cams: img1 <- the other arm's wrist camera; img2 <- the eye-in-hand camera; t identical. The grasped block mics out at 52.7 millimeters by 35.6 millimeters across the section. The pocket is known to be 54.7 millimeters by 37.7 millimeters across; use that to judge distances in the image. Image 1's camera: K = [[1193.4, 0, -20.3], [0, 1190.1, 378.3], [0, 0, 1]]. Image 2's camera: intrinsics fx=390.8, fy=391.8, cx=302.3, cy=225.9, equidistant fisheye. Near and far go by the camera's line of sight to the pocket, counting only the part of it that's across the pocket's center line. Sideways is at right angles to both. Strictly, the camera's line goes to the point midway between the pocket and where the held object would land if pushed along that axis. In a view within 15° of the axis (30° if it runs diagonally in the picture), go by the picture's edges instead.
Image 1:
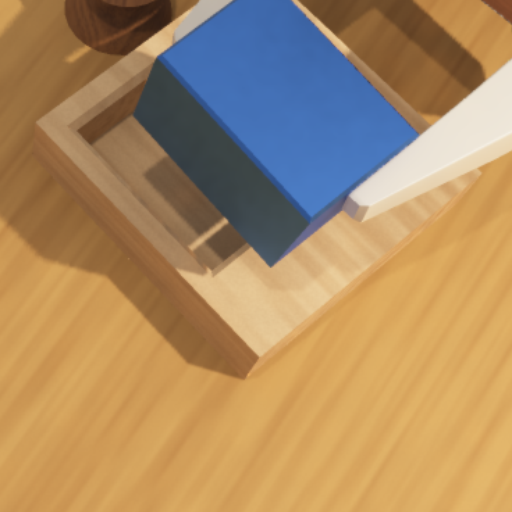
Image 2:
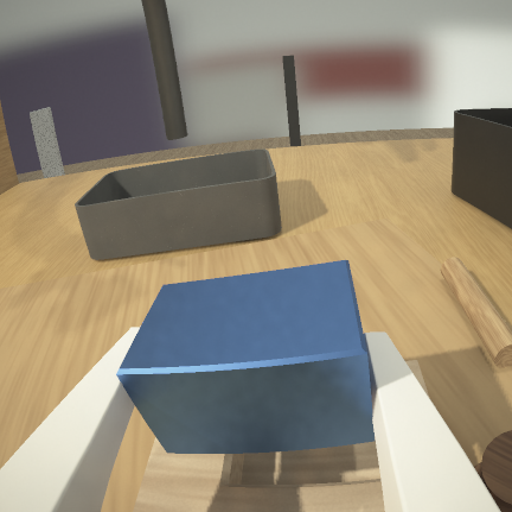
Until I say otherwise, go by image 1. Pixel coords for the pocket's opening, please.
(194, 156)

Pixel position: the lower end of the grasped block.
(250, 152)

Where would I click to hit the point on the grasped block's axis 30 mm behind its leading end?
(287, 97)

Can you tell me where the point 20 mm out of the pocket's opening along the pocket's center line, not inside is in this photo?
(208, 118)

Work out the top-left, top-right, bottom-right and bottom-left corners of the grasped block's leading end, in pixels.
(136, 117), (232, 45), (365, 187), (269, 264)

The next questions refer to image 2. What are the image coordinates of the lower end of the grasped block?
(270, 401)

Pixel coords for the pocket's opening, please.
(322, 428)

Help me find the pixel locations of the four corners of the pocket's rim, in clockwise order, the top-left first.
(241, 387), (398, 377), (421, 469), (227, 480)

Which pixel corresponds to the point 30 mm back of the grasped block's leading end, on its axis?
(242, 317)

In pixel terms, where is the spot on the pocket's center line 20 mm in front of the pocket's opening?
(318, 386)

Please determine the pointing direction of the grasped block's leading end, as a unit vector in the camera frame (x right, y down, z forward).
[0.17, 0.90, 0.41]

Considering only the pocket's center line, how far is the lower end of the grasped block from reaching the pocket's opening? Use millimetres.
18 mm

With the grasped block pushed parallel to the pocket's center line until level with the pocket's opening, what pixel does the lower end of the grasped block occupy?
(278, 437)

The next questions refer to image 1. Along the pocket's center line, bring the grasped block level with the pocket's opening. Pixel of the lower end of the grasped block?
(236, 185)

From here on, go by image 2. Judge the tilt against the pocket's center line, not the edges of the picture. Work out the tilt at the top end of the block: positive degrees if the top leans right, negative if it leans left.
-5°

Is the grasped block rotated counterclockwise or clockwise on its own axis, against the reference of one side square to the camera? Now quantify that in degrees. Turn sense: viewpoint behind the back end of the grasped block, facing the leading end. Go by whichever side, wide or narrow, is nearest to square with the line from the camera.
clockwise, 18°

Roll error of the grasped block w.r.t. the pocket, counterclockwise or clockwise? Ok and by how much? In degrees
0°

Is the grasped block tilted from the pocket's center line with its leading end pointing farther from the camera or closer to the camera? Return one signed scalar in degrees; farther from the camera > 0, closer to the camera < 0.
-1

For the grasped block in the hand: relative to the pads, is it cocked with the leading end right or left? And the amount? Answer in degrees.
right, 10°
